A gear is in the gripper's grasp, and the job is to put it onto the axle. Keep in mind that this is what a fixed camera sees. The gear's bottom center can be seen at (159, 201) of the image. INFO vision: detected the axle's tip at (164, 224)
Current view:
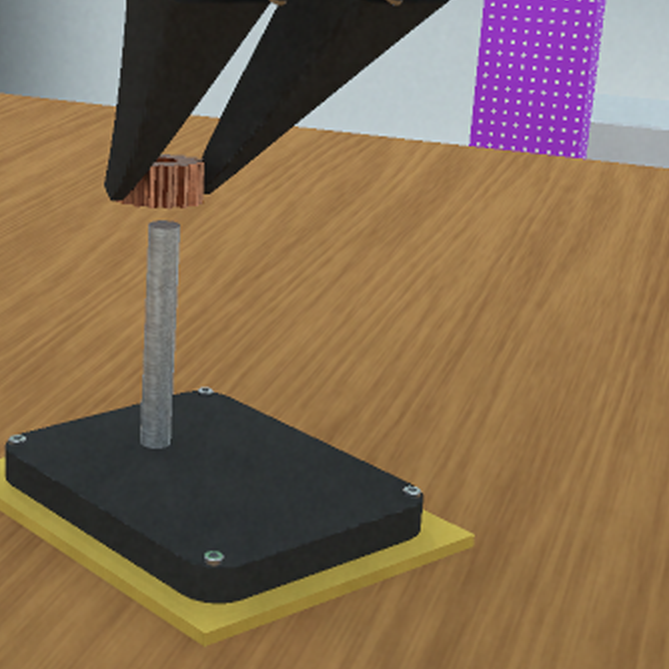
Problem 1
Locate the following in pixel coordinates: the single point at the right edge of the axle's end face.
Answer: (180, 225)
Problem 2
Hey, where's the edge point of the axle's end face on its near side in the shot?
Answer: (164, 229)
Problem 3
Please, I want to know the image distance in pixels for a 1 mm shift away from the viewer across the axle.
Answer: 1.0
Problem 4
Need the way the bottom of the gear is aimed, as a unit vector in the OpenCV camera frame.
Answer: [-0.03, 0.97, 0.23]
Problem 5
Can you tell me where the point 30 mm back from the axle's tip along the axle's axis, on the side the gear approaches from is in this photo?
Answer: (169, 118)
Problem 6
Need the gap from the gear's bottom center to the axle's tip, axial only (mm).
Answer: 5.9
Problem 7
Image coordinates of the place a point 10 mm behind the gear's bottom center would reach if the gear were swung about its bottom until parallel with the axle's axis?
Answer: (160, 165)
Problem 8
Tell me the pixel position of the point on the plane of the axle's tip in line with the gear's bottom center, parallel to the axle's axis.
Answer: (158, 221)
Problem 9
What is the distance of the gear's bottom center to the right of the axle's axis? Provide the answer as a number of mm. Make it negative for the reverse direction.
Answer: -1.8
